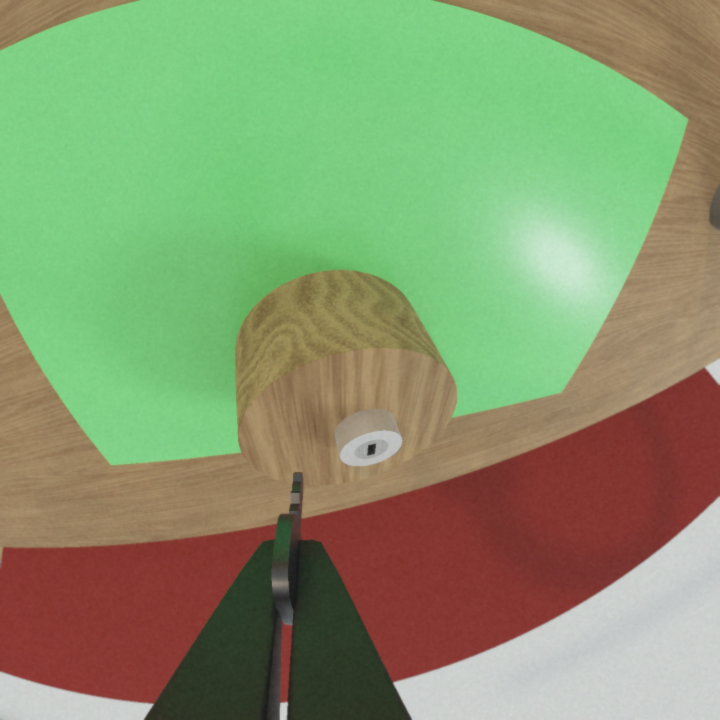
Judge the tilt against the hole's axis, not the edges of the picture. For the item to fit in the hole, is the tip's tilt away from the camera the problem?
Yes
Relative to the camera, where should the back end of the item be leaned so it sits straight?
Away from the camera
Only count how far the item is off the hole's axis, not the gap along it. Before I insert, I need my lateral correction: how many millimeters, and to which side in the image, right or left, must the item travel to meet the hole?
27.3 mm, right
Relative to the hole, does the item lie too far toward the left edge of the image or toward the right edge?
It lies too far toward the left edge.
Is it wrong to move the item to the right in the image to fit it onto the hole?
No
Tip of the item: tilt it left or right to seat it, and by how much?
Left by 9°
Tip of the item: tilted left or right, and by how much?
Right by 9°
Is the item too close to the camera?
Yes.
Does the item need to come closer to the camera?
No.
